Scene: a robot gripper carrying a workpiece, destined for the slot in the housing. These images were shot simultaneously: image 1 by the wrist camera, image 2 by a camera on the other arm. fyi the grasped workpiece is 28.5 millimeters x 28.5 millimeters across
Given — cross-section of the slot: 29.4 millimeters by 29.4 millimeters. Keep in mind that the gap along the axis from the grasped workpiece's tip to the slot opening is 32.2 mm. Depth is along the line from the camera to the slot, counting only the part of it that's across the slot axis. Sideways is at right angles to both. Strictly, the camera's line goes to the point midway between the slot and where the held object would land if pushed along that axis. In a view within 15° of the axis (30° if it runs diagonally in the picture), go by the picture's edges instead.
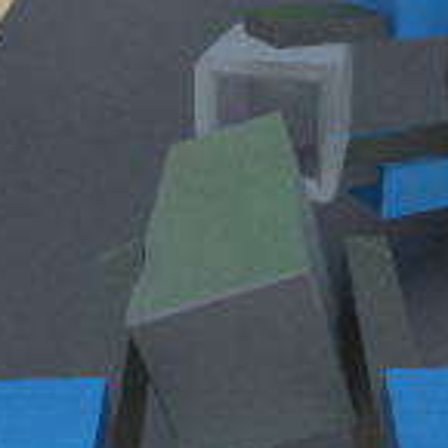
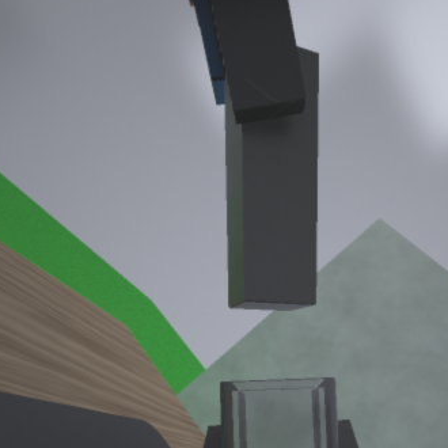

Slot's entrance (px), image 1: x=265, y=131
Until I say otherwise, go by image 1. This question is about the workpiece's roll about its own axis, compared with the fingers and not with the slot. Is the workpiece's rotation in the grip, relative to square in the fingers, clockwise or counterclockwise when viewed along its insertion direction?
Counterclockwise
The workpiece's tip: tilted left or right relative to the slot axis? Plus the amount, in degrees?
Left, 10°
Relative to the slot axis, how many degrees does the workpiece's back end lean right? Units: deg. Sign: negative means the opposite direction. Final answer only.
10
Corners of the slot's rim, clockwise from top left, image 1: x=215, y=78, x=318, y=85, x=315, y=182, x=215, y=174
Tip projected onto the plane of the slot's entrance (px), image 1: x=265, y=138
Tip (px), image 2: x=270, y=307
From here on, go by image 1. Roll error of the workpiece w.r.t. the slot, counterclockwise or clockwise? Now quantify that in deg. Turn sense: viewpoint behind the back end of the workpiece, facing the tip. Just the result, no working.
Counterclockwise, 19°
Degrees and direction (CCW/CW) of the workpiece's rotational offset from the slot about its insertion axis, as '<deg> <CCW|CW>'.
19 CCW
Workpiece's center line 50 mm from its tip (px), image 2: x=269, y=176
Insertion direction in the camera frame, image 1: [0.13, -0.35, 0.93]
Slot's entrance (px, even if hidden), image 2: x=278, y=385
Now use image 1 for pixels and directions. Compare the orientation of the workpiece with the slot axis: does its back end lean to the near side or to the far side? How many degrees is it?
Near side, 7°
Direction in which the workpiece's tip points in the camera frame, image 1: [-0.07, -0.33, 0.94]
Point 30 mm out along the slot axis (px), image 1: x=245, y=168
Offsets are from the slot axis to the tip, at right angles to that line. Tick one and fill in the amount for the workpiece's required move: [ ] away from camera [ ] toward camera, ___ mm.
Toward camera, 1.9 mm
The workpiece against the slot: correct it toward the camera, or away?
toward the camera
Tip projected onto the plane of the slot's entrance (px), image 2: x=273, y=385
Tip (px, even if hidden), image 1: x=243, y=178
